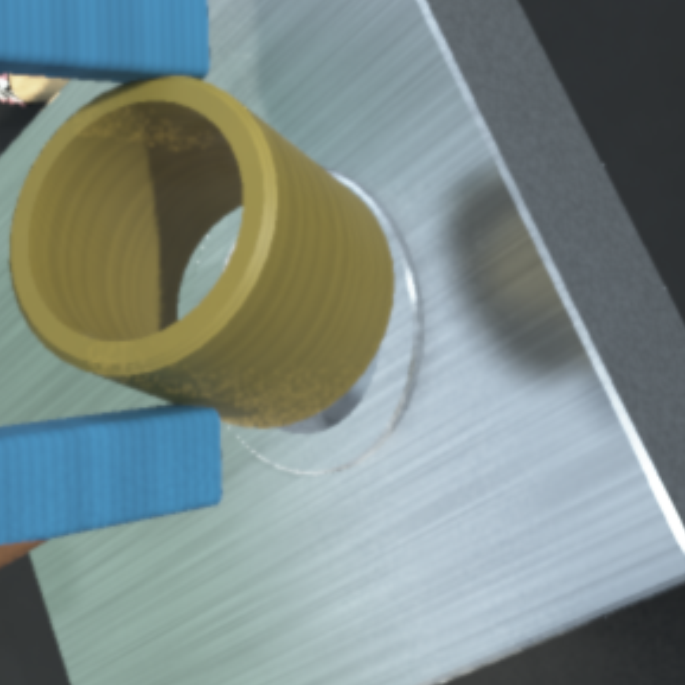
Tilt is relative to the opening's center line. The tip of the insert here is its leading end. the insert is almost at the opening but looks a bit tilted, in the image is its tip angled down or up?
its tip is angled down.

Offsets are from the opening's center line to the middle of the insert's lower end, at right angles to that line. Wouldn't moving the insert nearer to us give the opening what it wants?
No

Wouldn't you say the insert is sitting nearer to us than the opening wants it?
Yes

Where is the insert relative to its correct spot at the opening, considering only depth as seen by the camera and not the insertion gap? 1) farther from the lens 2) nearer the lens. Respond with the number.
2

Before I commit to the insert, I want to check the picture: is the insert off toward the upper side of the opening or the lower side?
It's off toward the upper side in the picture.

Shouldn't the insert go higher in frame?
No

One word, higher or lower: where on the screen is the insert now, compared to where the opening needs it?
higher

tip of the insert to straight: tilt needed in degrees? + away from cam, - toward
-19°

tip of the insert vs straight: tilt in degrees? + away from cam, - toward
+19°
